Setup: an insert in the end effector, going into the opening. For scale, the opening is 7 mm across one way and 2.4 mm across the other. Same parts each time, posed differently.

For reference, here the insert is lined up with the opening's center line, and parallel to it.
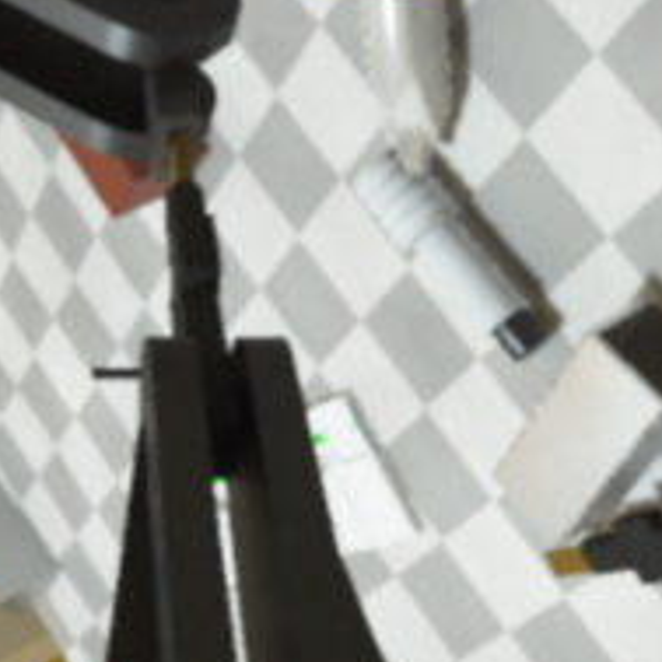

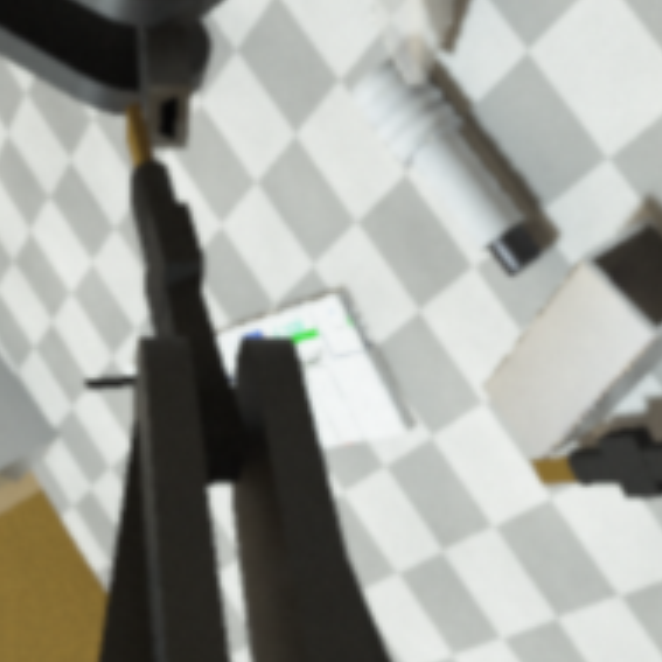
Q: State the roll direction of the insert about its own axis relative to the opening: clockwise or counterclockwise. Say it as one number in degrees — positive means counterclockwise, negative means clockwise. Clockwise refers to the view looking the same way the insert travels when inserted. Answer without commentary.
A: 0

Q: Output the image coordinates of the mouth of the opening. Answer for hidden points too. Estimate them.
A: [168, 118]

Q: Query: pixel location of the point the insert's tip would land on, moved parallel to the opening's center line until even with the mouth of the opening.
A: [132, 119]

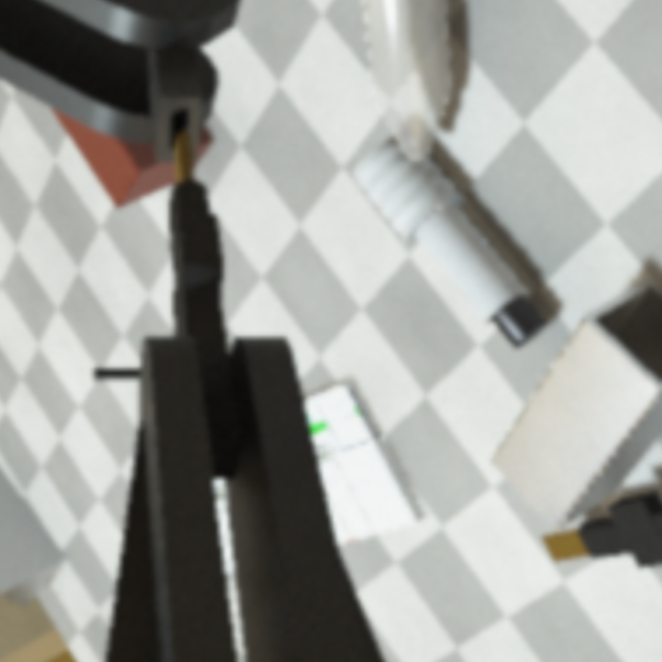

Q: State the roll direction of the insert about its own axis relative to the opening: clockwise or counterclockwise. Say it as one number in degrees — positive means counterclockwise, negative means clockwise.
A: 0

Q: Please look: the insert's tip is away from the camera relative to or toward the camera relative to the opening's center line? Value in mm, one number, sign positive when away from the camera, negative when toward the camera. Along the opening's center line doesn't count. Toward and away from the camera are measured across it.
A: 0.1

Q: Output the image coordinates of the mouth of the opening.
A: [178, 130]

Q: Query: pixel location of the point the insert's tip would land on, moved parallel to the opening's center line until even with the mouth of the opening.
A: [179, 131]

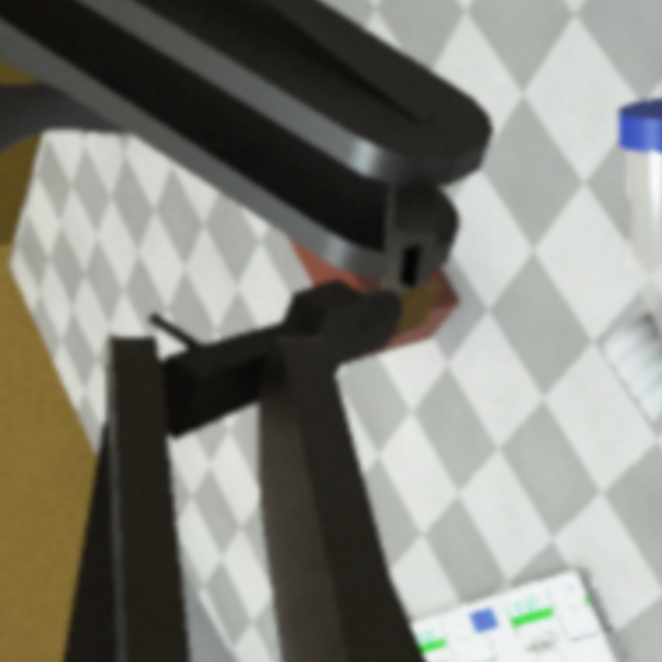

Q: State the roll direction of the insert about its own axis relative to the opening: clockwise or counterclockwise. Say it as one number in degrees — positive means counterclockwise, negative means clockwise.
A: -12

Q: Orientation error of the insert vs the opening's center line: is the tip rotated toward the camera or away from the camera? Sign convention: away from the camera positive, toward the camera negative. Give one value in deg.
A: 20

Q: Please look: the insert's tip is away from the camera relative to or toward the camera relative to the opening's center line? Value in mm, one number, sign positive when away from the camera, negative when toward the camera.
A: 2.9

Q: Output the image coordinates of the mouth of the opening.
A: [410, 266]

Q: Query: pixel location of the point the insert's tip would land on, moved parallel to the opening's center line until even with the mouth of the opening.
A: [428, 286]

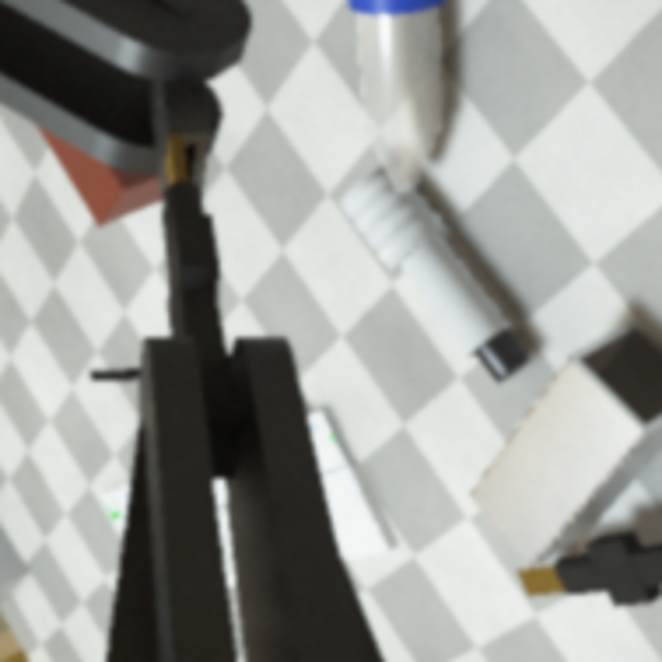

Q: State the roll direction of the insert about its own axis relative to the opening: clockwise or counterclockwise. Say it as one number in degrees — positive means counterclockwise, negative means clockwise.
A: 2

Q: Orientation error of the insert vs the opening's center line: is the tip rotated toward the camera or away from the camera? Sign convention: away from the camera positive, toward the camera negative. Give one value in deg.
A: 0

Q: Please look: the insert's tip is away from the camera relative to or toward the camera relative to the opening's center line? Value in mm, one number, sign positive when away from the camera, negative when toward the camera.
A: -2.5

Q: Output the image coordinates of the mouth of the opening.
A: [185, 165]

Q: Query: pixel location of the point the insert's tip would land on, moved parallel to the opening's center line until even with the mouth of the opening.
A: [173, 150]

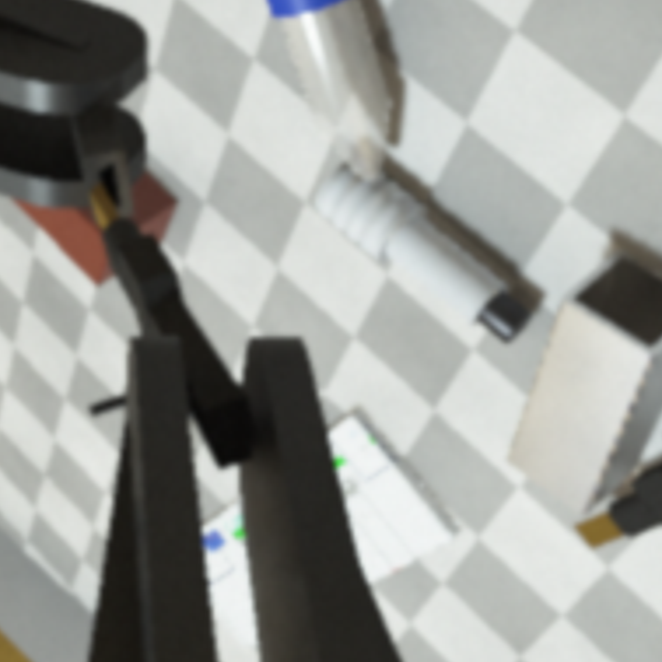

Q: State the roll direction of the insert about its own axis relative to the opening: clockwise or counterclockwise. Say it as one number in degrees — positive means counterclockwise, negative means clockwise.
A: 5

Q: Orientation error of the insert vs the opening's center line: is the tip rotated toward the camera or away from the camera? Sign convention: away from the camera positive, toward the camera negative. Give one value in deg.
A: 4

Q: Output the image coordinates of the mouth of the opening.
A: [109, 186]

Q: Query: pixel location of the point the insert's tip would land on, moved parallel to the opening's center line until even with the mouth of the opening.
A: [95, 189]

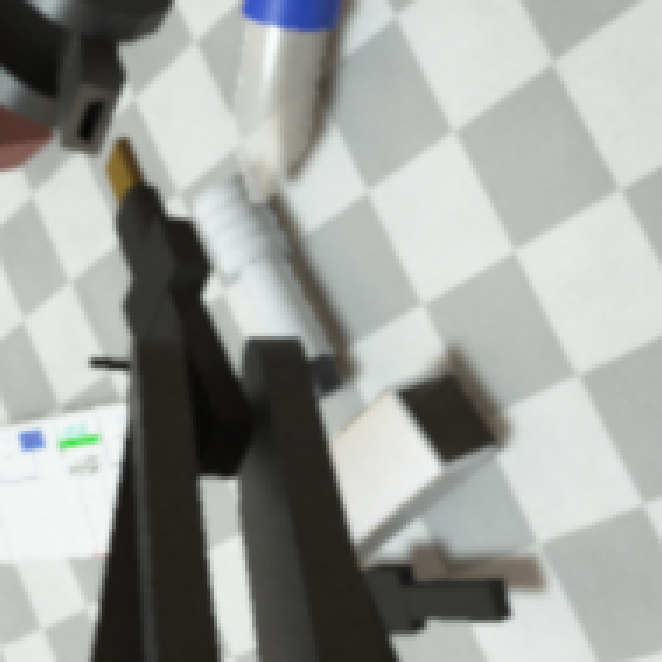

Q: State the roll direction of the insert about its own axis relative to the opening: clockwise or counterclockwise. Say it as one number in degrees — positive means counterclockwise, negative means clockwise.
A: 0

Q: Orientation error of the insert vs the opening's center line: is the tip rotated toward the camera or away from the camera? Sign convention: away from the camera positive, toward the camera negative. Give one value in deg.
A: 0

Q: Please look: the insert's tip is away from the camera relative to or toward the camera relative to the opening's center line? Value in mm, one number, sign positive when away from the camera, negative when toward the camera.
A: 2.8

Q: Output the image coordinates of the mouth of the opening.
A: [89, 120]

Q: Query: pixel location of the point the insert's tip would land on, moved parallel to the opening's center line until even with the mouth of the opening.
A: [114, 137]

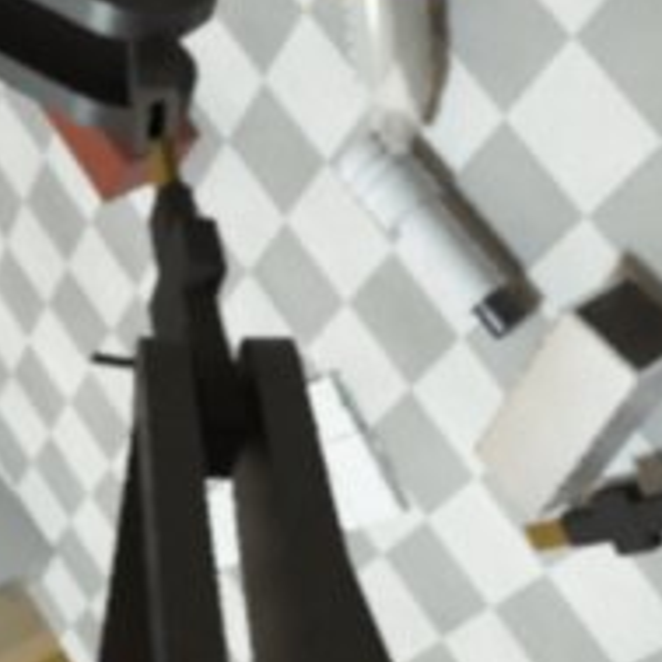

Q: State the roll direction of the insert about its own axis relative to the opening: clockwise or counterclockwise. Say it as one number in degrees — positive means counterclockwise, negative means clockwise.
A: -13

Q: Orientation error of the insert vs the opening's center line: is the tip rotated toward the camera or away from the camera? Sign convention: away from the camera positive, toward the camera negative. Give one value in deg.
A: 0

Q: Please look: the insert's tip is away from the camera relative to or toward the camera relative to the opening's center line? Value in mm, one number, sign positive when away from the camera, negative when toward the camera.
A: -0.3

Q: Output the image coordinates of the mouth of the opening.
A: [156, 121]

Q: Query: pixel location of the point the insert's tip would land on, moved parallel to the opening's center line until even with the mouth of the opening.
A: [156, 120]
